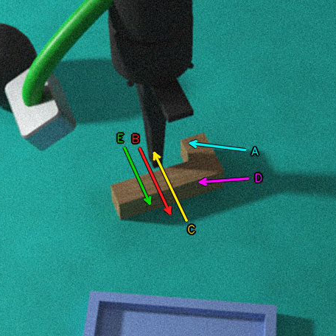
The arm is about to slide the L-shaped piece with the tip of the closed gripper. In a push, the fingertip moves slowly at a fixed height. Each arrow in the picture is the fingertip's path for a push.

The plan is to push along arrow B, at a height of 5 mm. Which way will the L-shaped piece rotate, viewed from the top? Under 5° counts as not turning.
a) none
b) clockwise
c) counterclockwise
c

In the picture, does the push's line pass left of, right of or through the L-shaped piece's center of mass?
Left of it

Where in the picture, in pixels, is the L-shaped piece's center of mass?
(173, 179)

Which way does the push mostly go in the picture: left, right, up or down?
down
